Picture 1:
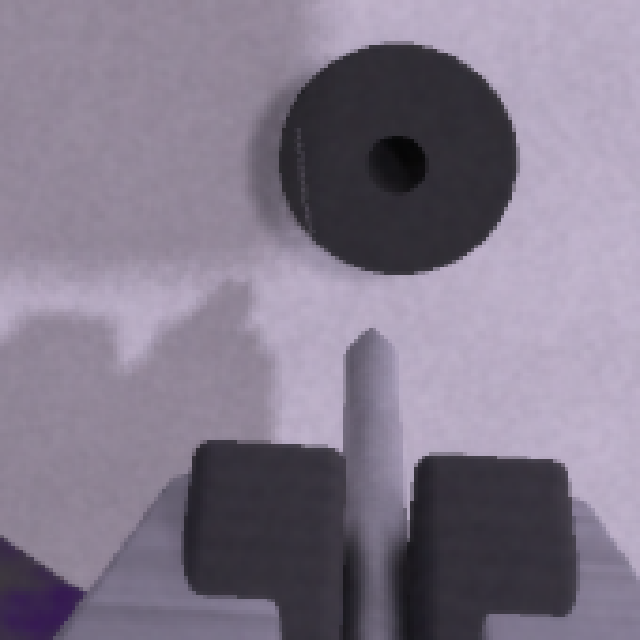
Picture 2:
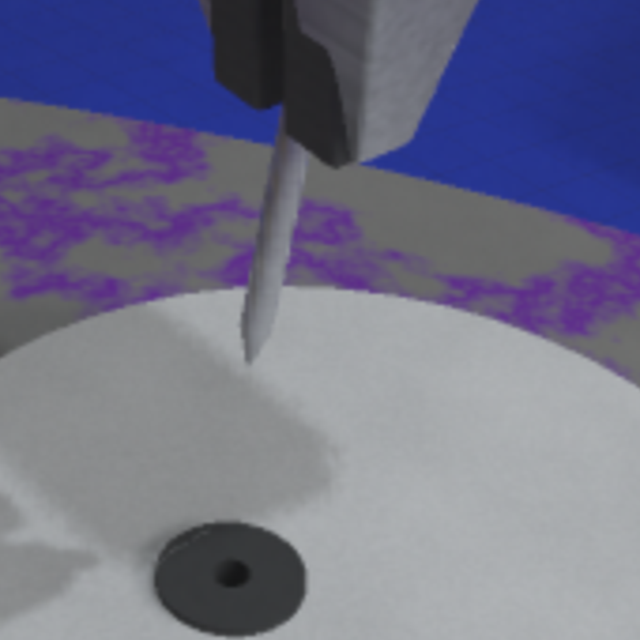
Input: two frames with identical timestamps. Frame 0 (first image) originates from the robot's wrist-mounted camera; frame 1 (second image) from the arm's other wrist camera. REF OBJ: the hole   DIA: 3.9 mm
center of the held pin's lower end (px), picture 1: [371, 331]
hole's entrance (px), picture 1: [396, 164]
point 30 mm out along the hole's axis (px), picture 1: [357, 362]
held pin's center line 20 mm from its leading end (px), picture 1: [373, 494]
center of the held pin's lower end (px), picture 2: [248, 365]
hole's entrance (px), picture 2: [231, 573]
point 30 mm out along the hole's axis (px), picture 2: [251, 319]
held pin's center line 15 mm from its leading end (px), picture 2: [278, 217]
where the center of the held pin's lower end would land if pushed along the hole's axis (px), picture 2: [232, 576]
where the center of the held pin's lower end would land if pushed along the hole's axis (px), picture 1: [402, 167]
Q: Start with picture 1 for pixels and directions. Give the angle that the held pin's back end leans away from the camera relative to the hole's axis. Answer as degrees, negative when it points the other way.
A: -4
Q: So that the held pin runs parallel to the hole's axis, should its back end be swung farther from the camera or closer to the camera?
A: farther
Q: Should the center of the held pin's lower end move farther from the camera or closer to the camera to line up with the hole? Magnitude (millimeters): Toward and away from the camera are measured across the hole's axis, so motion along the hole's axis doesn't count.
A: 0.1 mm closer
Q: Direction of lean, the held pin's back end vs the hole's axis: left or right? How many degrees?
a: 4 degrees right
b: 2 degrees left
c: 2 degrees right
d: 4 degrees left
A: a
